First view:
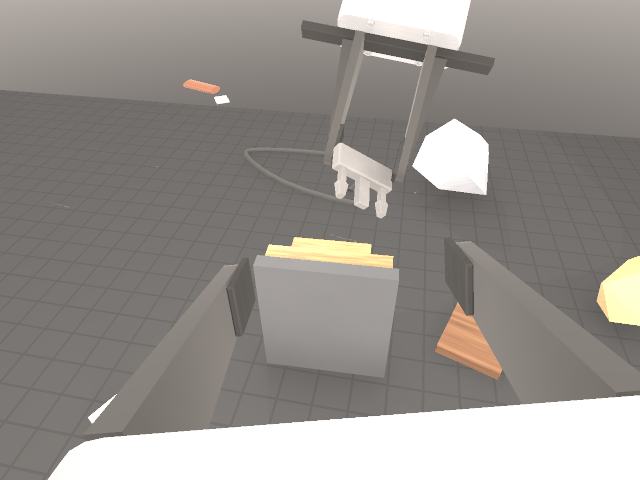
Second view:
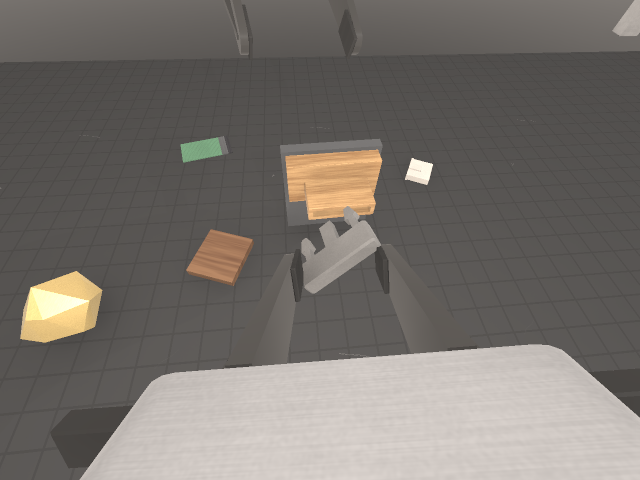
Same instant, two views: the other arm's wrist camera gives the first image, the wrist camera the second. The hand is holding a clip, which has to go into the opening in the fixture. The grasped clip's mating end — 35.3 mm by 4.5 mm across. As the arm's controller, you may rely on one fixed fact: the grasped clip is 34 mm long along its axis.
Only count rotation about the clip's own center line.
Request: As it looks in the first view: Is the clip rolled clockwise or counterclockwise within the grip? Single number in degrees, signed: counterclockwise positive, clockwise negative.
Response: -31

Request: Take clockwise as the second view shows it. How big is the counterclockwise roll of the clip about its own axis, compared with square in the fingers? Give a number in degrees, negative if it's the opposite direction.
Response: 31

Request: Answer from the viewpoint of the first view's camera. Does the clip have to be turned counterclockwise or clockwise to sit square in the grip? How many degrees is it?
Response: 31° counterclockwise

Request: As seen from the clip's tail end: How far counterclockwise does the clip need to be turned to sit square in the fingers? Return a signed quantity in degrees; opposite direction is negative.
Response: -31
